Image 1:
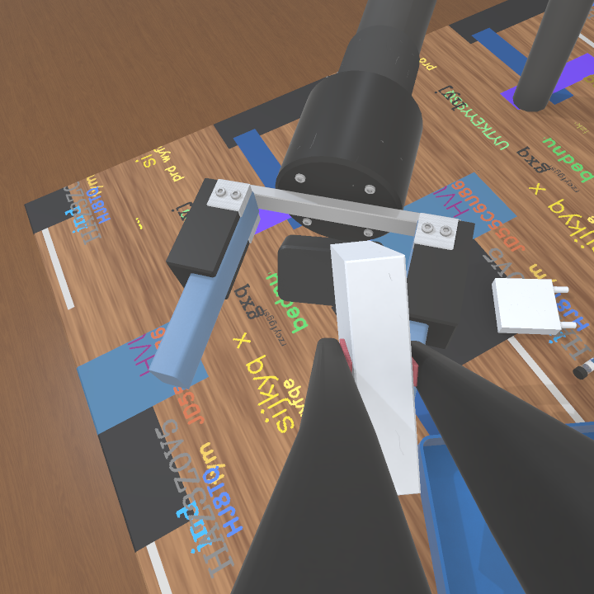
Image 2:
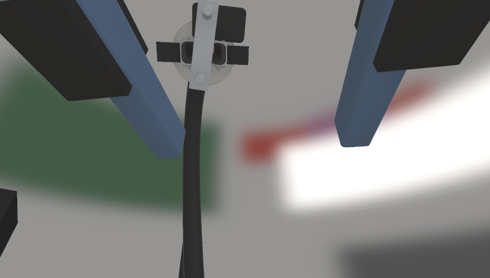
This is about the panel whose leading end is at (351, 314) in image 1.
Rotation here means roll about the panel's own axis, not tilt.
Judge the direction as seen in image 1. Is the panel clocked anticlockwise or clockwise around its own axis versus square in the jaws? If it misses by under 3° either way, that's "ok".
anticlockwise
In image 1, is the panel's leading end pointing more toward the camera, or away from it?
away
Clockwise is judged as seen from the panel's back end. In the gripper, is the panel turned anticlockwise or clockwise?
anticlockwise
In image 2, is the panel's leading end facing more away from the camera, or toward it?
toward
